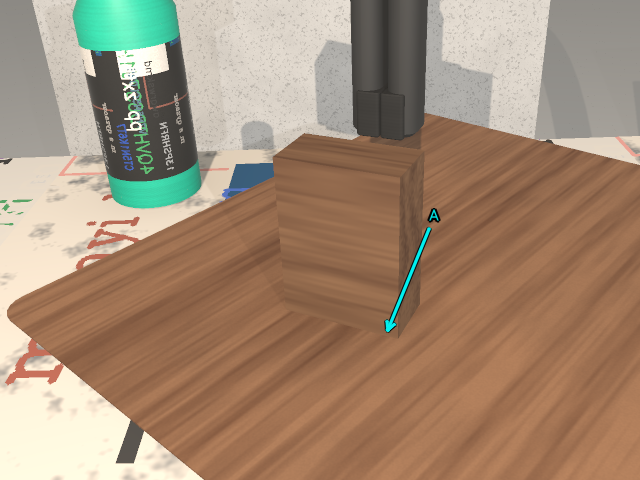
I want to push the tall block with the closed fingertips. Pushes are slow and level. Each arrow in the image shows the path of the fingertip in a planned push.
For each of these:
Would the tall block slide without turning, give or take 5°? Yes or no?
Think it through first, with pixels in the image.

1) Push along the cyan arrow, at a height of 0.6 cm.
Center of mass: (350, 235)
Path: (429, 228) to (387, 330)
Looking along the push, its line passes 1.8 cm left of the center of mass.
Pushing on the left turns it clockwise.
Answer: No
